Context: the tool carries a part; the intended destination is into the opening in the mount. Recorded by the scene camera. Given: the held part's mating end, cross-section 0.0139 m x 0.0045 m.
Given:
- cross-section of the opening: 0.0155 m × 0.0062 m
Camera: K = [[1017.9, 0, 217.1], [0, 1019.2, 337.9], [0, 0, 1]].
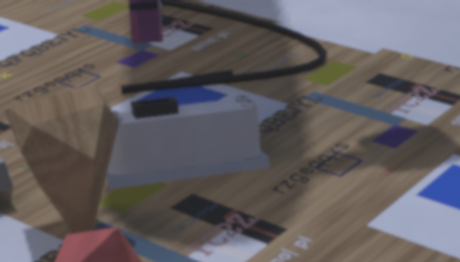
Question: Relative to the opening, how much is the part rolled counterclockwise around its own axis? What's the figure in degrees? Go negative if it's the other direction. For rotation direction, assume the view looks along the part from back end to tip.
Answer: 2
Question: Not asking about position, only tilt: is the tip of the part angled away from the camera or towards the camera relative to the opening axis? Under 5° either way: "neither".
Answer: Towards
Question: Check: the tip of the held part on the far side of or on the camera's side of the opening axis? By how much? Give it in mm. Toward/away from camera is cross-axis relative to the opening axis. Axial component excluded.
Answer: Can't tell exactly from this view: somewhere between 0 mm and 12 mm to the far side. I'd look again from closer, or from another side.
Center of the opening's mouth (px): (154, 101)
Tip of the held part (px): (148, 42)
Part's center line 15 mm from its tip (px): (145, 5)
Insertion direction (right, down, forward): [0.06, 0.90, 0.44]
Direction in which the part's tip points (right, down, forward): [0.06, 0.96, 0.29]
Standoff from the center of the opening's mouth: 25 mm
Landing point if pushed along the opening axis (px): (153, 100)
